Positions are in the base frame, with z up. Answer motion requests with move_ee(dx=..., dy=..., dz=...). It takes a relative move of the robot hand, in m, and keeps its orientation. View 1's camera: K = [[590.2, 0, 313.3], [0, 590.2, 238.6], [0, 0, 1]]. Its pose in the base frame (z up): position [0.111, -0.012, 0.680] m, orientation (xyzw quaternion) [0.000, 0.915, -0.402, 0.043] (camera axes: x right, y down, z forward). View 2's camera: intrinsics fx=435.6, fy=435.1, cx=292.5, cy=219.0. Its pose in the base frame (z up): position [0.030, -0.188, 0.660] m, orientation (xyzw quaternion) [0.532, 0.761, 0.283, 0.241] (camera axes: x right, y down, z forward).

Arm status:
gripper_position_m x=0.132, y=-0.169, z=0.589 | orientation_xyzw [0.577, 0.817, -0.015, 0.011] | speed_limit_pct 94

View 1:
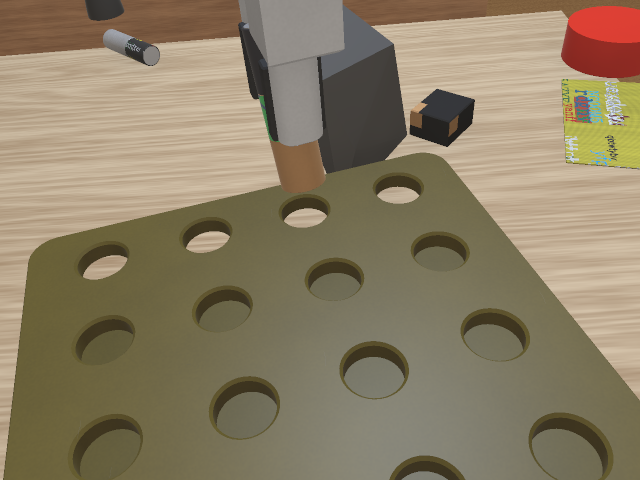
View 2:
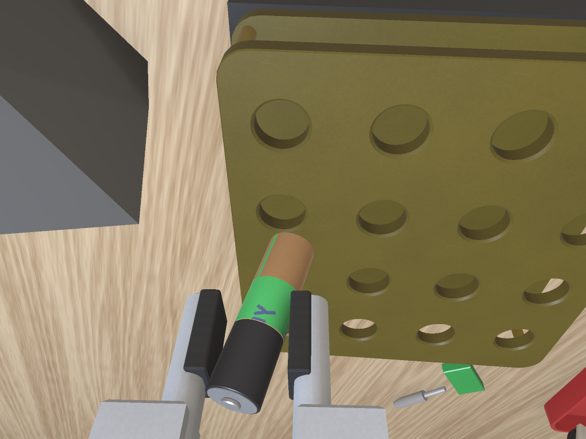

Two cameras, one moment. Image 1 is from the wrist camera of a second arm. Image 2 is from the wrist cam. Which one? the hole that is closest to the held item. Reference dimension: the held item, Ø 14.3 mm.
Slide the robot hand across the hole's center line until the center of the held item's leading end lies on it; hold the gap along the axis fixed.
move_ee(dx=0.001, dy=-0.004, dz=0.000)
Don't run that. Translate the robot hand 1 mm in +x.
move_ee(dx=0.001, dy=0.000, dz=0.000)
